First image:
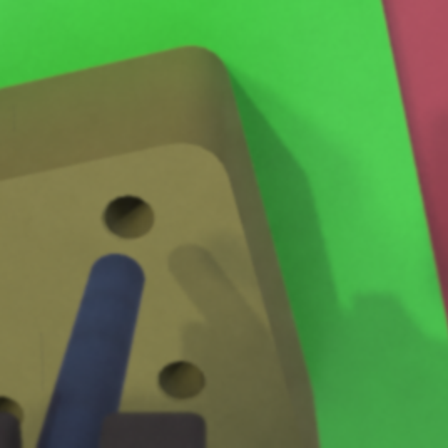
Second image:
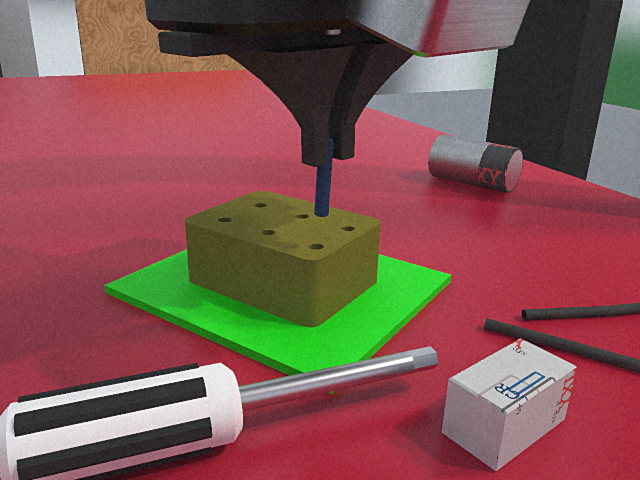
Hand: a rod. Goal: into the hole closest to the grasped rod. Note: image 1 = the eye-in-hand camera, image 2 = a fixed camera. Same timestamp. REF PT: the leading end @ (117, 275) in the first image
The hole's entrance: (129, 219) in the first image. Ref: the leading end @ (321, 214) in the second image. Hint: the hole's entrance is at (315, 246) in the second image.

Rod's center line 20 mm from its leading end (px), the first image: (75, 440)
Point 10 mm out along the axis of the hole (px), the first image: (118, 272)
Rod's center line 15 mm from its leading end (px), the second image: (323, 178)
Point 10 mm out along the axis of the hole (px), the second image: (316, 223)
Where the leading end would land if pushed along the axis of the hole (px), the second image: (320, 249)
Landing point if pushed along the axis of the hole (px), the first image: (134, 193)
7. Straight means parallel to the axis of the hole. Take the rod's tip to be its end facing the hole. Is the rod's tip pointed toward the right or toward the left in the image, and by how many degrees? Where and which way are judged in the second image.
Toward the left, 2.1°
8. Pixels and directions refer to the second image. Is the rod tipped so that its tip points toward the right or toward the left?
Its tip points toward the left.
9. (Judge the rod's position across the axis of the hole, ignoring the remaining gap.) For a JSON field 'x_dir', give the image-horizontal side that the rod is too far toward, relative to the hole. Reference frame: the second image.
right
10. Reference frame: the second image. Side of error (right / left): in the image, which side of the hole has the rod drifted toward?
Right
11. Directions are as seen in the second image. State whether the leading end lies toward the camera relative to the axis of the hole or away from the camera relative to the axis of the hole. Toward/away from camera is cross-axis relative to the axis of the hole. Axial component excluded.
Toward
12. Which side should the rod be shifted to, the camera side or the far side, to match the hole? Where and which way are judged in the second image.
The far side, 3.2 mm.
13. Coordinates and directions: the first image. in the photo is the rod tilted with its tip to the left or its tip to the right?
right
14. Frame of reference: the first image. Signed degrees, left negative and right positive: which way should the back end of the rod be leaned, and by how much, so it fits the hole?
+2.1°
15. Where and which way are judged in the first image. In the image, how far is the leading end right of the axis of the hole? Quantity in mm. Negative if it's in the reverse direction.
0.0
